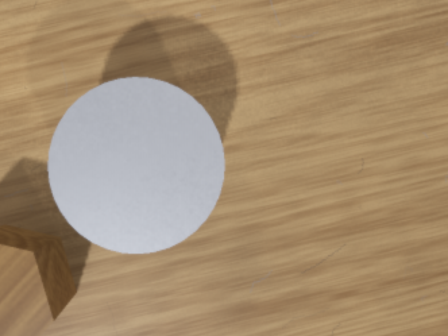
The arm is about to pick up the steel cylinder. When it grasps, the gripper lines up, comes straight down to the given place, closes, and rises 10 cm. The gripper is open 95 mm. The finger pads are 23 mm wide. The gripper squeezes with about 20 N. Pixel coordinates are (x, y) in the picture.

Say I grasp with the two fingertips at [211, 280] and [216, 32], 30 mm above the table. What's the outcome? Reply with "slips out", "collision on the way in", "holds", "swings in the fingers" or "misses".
slips out
